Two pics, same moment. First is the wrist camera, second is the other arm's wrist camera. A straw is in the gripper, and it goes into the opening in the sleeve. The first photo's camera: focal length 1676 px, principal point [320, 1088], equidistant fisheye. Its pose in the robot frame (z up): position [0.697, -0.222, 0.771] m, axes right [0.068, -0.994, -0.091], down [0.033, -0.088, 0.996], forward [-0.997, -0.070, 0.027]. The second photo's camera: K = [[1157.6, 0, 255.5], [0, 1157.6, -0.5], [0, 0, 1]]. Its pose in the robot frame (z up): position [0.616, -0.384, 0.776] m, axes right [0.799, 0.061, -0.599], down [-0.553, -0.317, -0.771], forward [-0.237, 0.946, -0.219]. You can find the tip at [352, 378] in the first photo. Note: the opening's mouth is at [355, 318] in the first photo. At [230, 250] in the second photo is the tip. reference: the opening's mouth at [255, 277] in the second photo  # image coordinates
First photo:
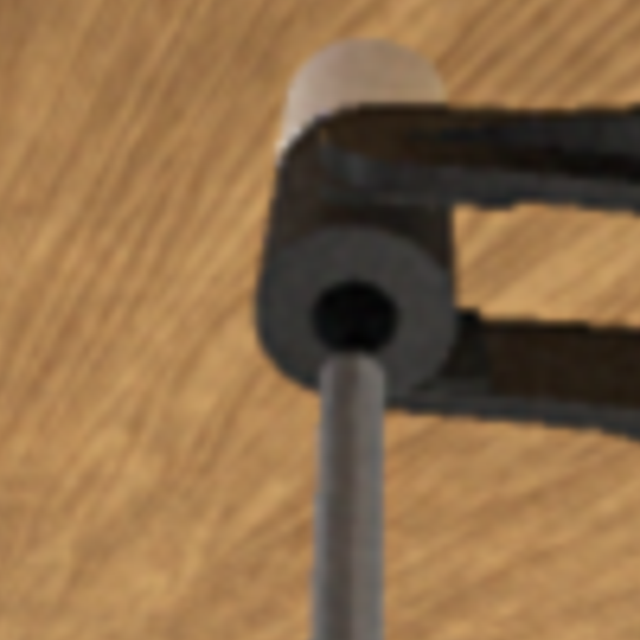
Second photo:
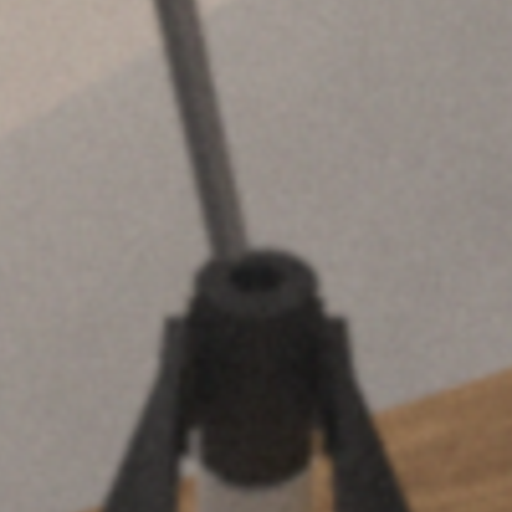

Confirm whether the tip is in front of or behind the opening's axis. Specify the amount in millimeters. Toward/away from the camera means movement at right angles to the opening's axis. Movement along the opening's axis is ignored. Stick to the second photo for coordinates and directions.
in front, 0.1 mm
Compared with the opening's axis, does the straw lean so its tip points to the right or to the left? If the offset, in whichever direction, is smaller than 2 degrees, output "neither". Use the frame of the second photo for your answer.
right
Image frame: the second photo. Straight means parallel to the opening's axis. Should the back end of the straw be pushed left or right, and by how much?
Right, 11°
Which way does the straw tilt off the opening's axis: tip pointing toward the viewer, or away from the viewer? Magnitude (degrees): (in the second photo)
away, 1 degree
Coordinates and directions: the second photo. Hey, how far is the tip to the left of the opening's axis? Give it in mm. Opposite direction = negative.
+3.9
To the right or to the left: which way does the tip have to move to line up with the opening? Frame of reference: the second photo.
right
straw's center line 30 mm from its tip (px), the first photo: [346, 619]
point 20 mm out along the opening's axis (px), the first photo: [348, 429]
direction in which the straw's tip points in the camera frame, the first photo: [0.03, -0.91, 0.42]
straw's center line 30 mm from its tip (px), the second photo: [190, 72]
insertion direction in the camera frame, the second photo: [0.00, 0.95, 0.31]
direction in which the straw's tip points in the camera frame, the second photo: [0.18, 0.93, 0.32]
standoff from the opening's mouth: 4.7 mm
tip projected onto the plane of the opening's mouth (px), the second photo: [230, 278]
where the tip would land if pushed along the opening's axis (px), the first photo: [354, 354]
